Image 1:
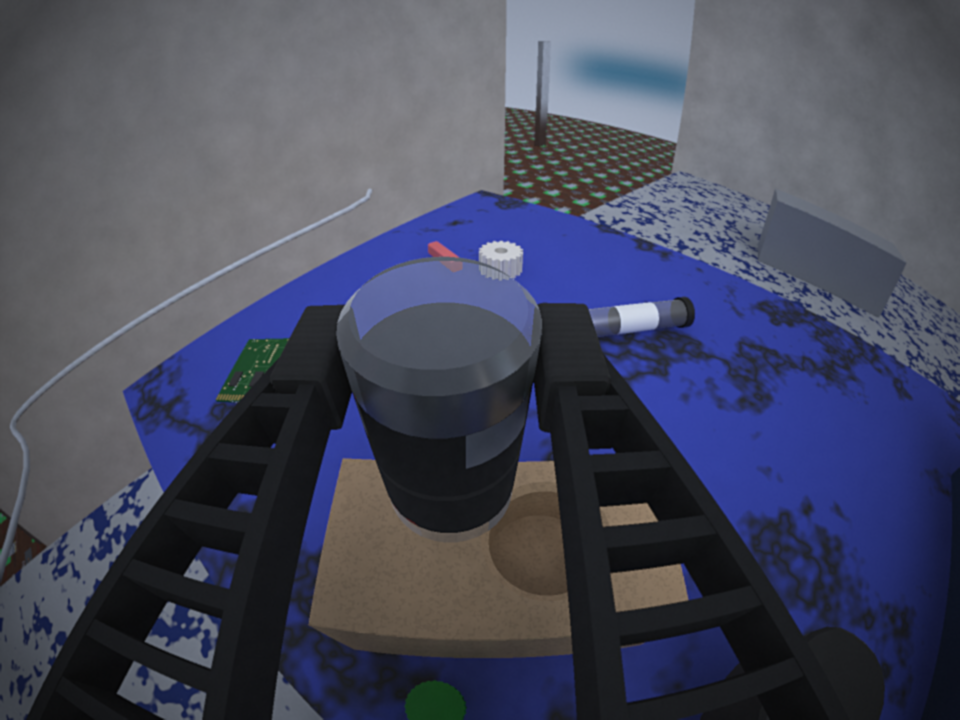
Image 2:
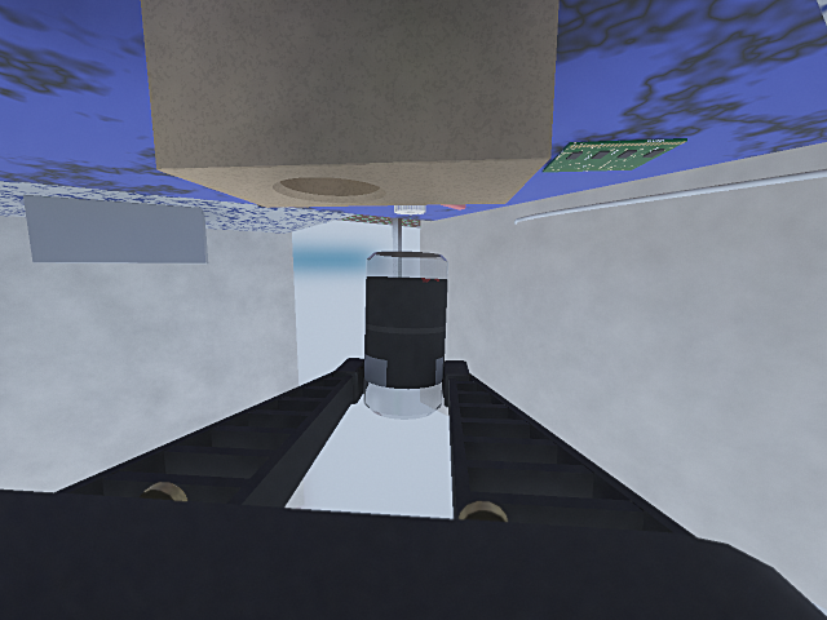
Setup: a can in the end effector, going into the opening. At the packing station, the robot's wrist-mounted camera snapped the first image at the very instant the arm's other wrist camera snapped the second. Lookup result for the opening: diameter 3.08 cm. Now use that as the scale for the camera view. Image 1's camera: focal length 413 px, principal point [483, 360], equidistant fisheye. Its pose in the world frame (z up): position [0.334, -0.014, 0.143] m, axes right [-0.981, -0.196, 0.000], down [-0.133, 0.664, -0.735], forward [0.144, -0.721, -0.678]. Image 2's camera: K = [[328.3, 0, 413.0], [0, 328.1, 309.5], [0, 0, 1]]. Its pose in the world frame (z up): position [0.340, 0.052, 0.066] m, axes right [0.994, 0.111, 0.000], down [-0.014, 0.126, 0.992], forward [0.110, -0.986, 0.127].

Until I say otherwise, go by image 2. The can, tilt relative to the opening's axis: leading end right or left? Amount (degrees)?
2° right
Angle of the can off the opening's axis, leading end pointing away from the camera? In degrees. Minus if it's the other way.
+3
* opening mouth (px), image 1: [547, 537]
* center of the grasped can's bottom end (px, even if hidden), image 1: [450, 488]
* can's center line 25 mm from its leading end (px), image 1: [445, 425]
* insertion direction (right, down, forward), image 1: [0.00, 0.74, 0.68]
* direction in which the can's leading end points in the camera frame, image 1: [-0.03, 0.70, 0.72]
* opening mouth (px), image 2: [331, 192]
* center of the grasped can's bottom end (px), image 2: [407, 254]
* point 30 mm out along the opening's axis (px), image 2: [334, 286]
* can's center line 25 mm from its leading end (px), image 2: [405, 329]
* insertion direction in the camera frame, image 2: [0.00, -0.99, -0.13]
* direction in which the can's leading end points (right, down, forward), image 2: [0.03, -1.00, -0.08]
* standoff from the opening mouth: 19.7 mm
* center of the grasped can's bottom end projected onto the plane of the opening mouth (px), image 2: [407, 193]
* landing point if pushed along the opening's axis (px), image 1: [455, 524]
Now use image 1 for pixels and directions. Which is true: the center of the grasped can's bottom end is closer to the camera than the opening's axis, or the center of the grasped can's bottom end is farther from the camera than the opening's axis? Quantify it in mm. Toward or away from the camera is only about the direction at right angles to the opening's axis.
1.6 mm farther
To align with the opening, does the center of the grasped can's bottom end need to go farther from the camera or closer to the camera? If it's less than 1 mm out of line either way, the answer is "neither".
closer
